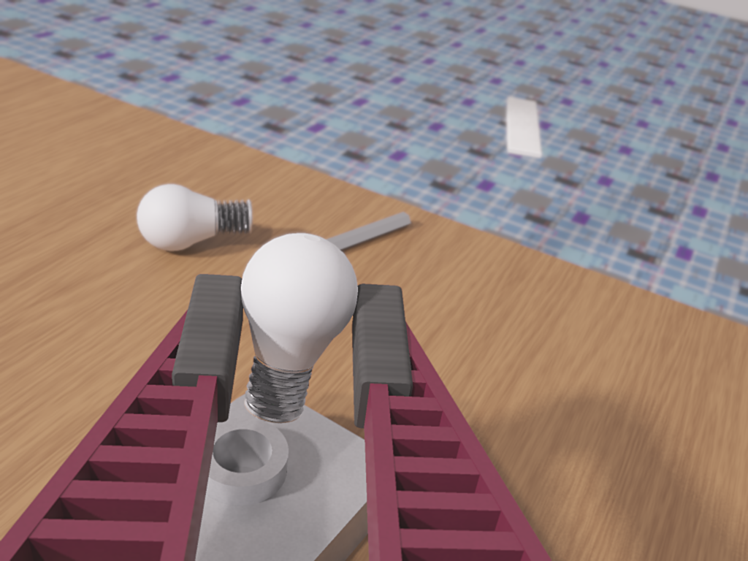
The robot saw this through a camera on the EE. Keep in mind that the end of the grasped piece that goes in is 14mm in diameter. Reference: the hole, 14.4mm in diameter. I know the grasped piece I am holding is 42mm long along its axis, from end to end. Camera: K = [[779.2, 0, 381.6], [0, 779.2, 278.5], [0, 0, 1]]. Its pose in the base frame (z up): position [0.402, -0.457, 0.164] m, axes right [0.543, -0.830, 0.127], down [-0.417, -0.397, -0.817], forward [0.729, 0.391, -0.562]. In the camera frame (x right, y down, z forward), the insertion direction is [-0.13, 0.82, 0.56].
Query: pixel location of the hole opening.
(242, 450)

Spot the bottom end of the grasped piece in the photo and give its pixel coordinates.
(272, 408)

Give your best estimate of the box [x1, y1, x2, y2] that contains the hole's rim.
[212, 429, 271, 473]

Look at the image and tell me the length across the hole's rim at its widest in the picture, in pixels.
59 px

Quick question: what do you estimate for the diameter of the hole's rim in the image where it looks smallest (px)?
44 px

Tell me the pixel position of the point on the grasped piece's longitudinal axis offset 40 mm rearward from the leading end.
(309, 247)

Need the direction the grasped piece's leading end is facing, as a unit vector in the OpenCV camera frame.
[-0.24, 0.91, 0.33]

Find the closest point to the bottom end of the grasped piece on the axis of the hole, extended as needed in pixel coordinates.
(244, 394)

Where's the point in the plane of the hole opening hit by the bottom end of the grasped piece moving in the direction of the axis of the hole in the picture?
(269, 463)

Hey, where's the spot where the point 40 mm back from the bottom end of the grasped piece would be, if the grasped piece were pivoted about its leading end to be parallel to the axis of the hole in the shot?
(282, 264)

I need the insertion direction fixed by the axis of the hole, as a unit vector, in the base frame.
[0.00, 0.00, -1.00]

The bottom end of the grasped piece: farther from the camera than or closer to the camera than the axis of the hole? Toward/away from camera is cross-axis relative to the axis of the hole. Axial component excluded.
Closer

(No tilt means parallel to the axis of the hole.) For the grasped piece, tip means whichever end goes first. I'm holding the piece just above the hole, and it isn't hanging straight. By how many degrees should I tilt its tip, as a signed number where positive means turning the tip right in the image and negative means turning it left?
8.3°

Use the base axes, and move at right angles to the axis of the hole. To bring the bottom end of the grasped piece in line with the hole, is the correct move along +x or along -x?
-x

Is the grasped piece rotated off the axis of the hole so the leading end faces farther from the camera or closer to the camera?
Closer

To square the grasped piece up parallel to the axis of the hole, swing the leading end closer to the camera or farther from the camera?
Farther

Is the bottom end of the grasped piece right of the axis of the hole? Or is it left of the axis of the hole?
Right

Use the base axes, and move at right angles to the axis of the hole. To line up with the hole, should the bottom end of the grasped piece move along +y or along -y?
+y

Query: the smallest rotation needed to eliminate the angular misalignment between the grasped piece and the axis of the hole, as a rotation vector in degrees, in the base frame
[2, -16, 0]
